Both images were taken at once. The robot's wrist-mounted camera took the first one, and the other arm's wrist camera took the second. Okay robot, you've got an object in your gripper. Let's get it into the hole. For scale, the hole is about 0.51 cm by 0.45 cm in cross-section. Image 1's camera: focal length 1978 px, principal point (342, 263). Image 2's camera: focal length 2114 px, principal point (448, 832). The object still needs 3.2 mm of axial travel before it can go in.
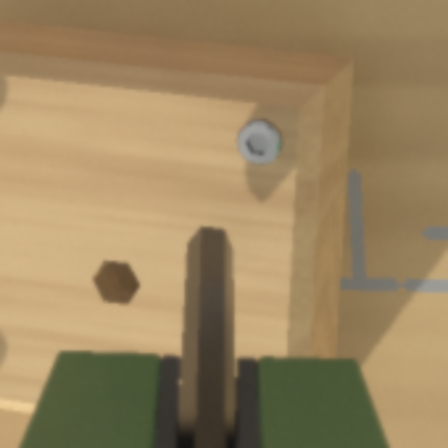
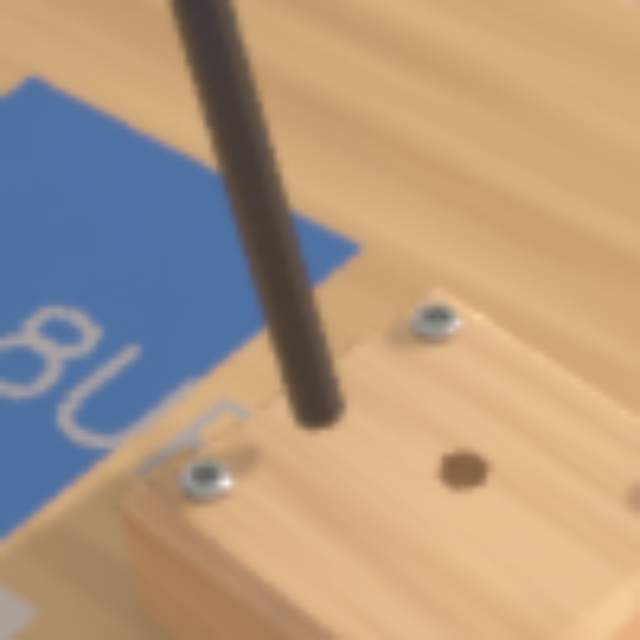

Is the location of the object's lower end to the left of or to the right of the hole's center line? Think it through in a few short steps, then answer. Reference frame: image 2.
Tip at (321, 419), hole at (462, 470)
Gap along the axis ≈ 3.2 mm
Pushed straight in, it lands at (324, 447)
Its miss has a component of 136.2 px left
Scale that way ≈ 11.74 px/mm
Offset = 136.2 / 11.74 = 11.6 mm
Answer: left
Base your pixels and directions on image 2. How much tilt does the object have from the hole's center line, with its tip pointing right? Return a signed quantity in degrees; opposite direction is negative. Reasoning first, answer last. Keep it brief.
Tip at (321, 419)
30 mm back along its center line: (223, 79)
If it were straight, that would be at (291, 116)
The difference has a component of 68.6 px left
At about 13.54 px/mm, that's 68.6 / 13.54 = 5.1 mm
Its tail end leans asin(5.1 / 30) = 10° that way, so its tip points right
Answer: +10
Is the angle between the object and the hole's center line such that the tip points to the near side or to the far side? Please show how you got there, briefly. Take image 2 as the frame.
If it were straight, the object would be seen about 47° from end-on
It's seen about 60° from end-on
Its tail end leans 60 - 47 = 13° to the far side, so its tip points to the near side
Answer: near side
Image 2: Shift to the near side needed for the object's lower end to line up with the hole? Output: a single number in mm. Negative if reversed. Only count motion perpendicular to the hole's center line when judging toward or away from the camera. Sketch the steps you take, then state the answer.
Image 2: tip at (321, 419), hole at (462, 470)
Image 1: tip at (210, 245), hole at (116, 282)
Let g be the gap along the axis, d the offset away from image 2's camera, and s the offset to the right in image 2
s ≈ -11.6 mm
In image 2 it looks 4.6 mm out along the axis: 0.71 g + 0.71 d + 0.03 s = 4.6
In image 1 it looks 3.7 mm across the axis (down is positive): 1.0 d + 0.01 s = 3.7
Solving: g = 3.2 mm, d = 3.8 mm
Answer: +3.8
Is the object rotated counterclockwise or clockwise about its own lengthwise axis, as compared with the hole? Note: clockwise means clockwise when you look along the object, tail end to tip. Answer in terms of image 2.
clockwise
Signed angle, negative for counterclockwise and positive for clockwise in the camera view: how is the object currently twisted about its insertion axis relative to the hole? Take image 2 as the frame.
6°
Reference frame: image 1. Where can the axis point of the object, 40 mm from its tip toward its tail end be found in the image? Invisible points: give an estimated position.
(207, 416)
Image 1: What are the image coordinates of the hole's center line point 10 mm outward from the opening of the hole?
(82, 315)
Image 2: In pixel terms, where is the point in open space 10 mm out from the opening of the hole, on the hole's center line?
(459, 381)
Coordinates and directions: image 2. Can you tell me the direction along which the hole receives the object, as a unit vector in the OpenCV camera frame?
[0.03, 0.58, 0.82]
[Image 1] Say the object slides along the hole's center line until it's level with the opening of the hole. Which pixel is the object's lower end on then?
(219, 235)
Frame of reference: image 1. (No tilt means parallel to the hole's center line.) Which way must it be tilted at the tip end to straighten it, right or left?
right
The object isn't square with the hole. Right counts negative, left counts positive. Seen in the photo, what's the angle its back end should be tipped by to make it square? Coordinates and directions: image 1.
16°
